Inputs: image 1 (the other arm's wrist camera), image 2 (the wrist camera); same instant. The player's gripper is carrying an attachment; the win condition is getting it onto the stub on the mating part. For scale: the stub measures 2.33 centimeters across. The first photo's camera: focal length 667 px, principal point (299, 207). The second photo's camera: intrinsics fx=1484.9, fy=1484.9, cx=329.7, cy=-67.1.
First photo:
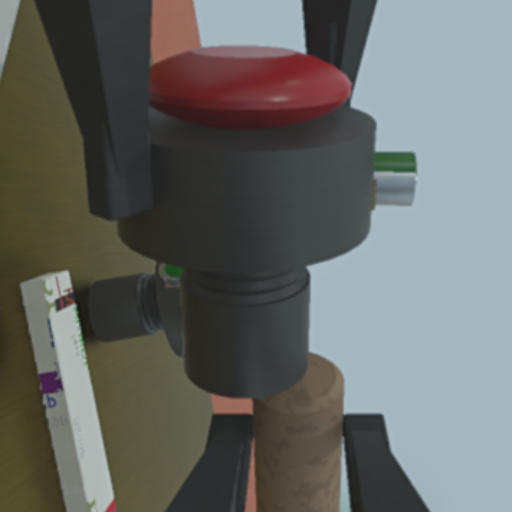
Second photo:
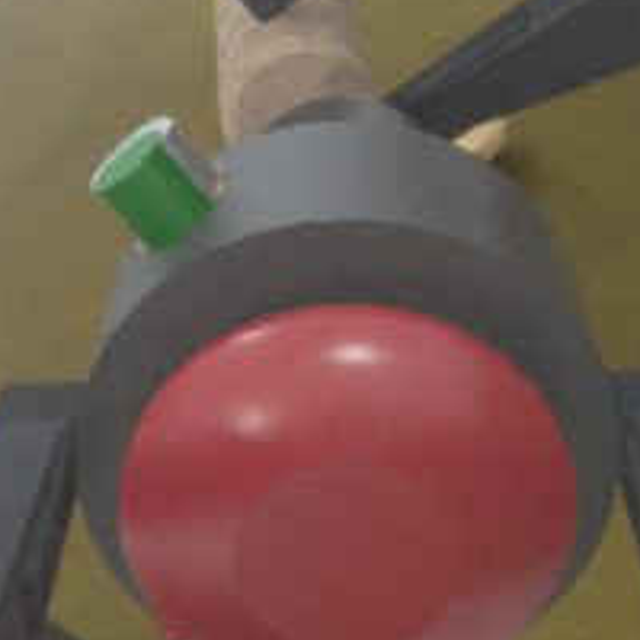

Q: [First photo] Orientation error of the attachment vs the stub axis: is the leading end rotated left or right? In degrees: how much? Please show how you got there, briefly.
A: Leading end at (246, 362)
50 mm back along its center line: (245, 170)
If it were straight, that would be at (238, 177)
The difference has a component of 5.7 px right
At about 4.5 px/mm, that's 5.7 / 4.5 = 1.3 mm
Its tail end leans asin(1.3 / 50) = 1° that way, so its leading end points left
So: left, 1°
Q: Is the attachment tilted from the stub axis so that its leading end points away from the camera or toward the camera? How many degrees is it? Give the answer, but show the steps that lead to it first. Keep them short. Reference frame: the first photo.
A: If it were straight, the attachment would be seen about 52° from end-on
It's seen about 58° from end-on
Its tail end leans 58 - 52 = 6° away from the camera, so its leading end points toward the camera
So: toward, 6°
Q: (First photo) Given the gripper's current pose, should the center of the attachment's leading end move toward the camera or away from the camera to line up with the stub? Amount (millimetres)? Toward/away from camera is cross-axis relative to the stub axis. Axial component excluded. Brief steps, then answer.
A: The first photo: leading end at (246, 362), stub at (297, 374)
The second photo: leading end at (342, 195), stub at (301, 115)
Let g be the gap along the axis, d the offset away from the first photo's camera, and s the offset to the right in the first photo
s ≈ -12.8 mm
In the first photo it looks 3.0 mm out along the axis: 0.78 g + 0.63 d + 0.03 s = 3.0
In the second photo it looks 3.8 mm across the axis (right is positive): -0.85 d - 0.53 s = 3.8
Solving: g = 1.5 mm, d = 3.5 mm
So: toward, 3.5 mm
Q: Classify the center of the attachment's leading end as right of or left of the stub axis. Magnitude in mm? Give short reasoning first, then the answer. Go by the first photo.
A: Leading end at (246, 362), stub at (297, 374)
Gap along the axis ≈ 1.6 mm
Pushed straight on, it lands at (246, 367)
Its miss has a component of 51.1 px left
Scale that way ≈ 4.0 px/mm
Offset = 51.1 / 4.0 = 12.8 mm
So: left, 12.8 mm
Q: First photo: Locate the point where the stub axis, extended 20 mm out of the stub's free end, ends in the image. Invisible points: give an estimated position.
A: (297, 306)
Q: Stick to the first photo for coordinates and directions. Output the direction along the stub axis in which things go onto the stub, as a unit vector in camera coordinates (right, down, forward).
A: [0.00, 0.91, 0.42]
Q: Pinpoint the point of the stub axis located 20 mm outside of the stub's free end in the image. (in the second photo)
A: (311, 171)
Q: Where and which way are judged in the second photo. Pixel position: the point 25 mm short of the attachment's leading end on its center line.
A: (344, 284)
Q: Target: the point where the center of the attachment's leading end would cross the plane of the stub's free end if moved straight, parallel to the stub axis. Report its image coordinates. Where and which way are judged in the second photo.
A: (341, 190)
